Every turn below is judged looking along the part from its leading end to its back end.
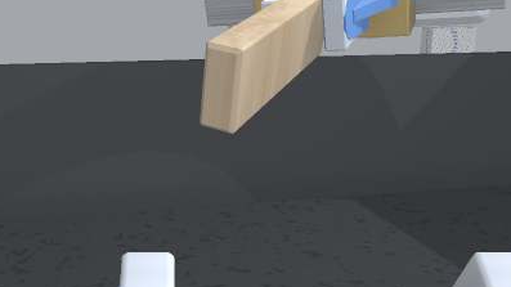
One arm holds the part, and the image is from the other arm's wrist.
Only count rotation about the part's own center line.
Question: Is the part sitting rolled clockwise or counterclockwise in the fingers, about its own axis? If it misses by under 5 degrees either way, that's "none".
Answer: Clockwise
